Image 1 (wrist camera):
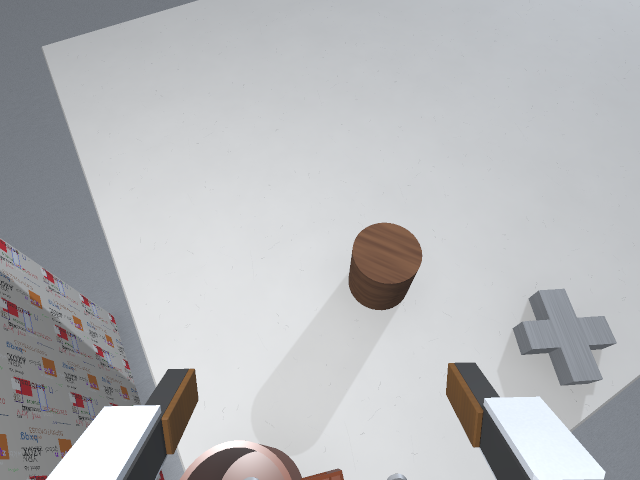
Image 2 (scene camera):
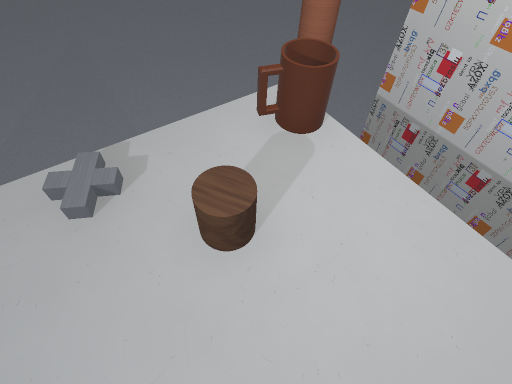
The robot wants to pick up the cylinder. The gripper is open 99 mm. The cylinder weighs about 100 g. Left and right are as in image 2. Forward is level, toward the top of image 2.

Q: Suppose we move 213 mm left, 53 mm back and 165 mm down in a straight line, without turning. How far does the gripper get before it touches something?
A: All the way
